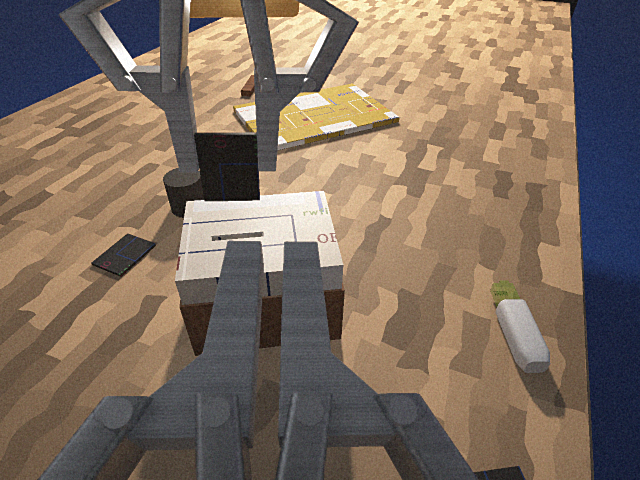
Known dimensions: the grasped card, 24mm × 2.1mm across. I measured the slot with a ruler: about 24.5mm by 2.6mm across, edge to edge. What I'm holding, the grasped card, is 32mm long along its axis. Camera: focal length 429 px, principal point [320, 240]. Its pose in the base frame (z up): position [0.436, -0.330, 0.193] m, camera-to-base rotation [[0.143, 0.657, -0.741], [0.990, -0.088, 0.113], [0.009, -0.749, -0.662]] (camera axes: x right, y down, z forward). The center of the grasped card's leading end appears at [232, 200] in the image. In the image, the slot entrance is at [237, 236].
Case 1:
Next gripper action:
Swing the grasped card's tail end 2 degrees left, pivoting on its lower end. Turn it 2 degrees counterclockwise, as seen from its tail end. Shift the grasped card 5.6 mm away from the camera. Then slide it straight in.
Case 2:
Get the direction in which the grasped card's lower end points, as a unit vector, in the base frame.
[0.00, -0.04, -1.00]
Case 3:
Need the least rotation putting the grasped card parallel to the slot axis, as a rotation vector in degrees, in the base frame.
[2, 0, 0]
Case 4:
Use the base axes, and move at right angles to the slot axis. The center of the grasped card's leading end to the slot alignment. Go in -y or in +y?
-y
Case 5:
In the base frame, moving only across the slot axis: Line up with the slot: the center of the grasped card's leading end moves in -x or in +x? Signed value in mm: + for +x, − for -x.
-5.5
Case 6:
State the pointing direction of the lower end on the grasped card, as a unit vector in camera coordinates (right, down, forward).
[-0.05, 0.75, 0.66]
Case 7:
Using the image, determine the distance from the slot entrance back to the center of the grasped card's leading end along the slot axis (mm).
25.7
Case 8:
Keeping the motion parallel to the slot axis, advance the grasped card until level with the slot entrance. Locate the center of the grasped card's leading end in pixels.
[239, 243]
